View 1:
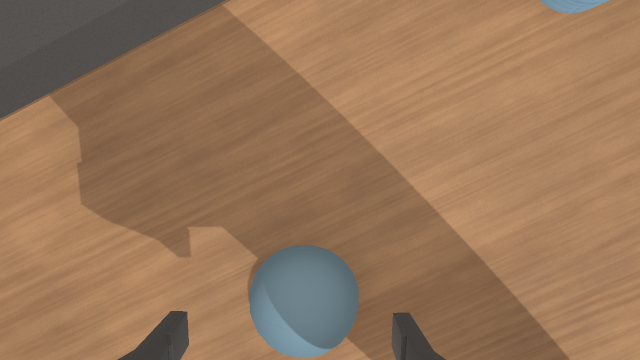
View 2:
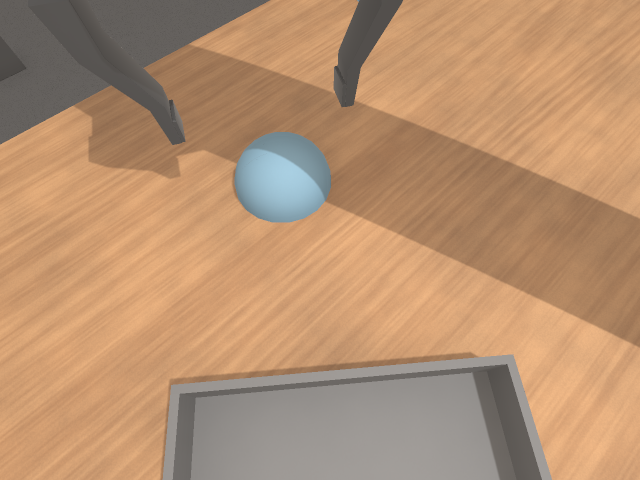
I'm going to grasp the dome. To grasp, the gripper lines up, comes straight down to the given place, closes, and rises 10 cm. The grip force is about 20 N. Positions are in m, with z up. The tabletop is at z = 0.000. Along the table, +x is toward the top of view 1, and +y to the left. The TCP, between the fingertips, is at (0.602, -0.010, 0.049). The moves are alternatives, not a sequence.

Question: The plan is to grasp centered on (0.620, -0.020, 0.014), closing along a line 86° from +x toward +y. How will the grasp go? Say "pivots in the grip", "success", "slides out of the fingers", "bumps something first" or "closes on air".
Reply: slides out of the fingers

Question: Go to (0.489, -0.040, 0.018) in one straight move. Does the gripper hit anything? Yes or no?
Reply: No

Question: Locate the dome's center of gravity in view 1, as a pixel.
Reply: (303, 307)
